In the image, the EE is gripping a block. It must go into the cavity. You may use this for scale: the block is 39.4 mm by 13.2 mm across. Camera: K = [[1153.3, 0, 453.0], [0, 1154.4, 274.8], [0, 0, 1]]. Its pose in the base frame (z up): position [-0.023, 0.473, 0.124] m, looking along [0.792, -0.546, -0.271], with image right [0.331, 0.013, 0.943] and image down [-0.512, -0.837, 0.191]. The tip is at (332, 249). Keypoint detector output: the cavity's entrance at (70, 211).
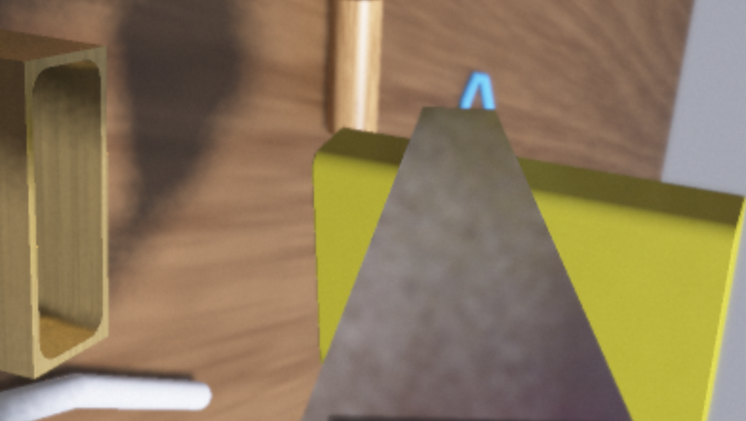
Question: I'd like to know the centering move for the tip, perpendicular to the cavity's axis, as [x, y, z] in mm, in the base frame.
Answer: [-30.2, 18.2, 0.0]
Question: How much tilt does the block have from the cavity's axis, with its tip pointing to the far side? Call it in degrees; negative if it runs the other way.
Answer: 0
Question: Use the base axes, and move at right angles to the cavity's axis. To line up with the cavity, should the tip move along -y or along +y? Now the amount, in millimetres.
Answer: 18.2 mm +y
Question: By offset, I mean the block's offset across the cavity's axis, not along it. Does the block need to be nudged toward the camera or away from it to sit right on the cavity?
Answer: Toward it
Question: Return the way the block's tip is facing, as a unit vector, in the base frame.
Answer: [-0.01, 0.00, -1.00]
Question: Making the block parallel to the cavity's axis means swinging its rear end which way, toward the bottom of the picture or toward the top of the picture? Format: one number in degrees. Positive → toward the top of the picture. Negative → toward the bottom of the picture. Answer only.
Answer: 0
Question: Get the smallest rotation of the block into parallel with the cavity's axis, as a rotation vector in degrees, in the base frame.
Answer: [0, 0, 0]
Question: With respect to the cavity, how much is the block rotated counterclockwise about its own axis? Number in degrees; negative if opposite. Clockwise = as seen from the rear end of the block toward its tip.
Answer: 12
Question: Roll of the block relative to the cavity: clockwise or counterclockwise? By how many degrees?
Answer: 12 degrees counterclockwise
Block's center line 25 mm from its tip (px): (479, 279)
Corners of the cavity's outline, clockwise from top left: (31, 70), (100, 56), (103, 330), (40, 366)
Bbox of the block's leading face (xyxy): [310, 121, 351, 371]
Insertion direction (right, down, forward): [-0.94, -0.19, 0.27]
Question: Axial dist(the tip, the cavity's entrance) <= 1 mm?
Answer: No
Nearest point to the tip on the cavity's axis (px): (231, 245)
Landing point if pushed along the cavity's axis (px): (196, 221)
